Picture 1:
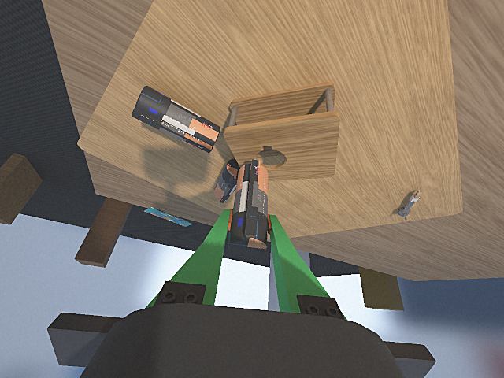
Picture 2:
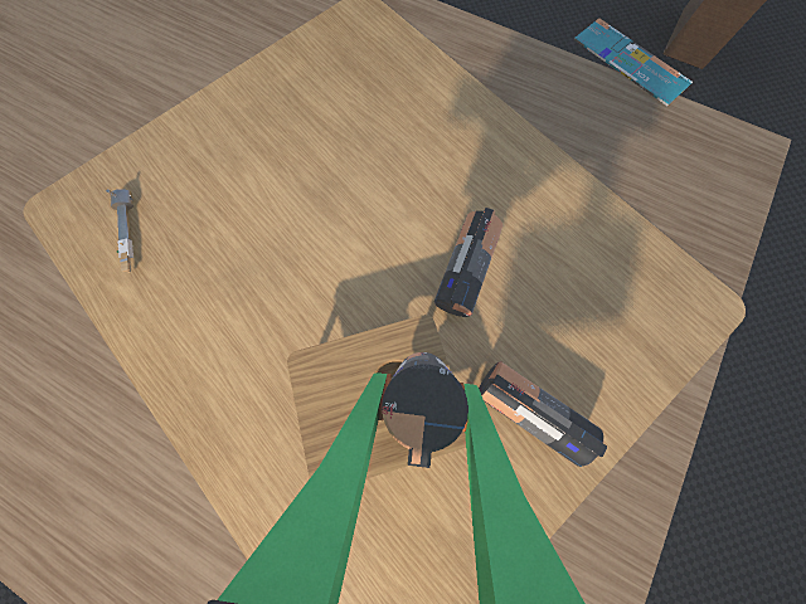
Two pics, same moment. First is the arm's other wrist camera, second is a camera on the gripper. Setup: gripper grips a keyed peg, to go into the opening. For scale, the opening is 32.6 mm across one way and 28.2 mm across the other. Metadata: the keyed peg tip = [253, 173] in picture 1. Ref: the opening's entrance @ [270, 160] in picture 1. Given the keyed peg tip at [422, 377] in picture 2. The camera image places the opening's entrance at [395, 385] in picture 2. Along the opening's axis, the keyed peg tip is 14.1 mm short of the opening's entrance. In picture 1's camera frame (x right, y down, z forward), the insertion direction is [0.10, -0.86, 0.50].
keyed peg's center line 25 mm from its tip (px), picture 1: [251, 194]
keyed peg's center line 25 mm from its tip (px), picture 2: [423, 385]
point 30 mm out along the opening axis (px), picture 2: [394, 385]
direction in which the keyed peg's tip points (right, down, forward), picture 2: [0.05, 0.10, 0.99]
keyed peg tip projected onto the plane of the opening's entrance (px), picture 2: [421, 378]
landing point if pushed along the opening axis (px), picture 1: [254, 161]
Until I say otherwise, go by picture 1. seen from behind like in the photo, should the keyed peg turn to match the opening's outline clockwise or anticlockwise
anticlockwise
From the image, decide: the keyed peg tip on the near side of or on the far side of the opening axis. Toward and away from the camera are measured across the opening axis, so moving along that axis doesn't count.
far side
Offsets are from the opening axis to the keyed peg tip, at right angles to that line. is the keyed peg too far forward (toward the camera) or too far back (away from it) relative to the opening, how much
too far back, 4.2 mm
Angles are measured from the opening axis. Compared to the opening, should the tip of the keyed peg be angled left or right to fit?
Right.
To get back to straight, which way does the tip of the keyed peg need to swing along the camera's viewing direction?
Toward the camera
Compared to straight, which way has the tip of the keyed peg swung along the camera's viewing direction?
Away from the camera
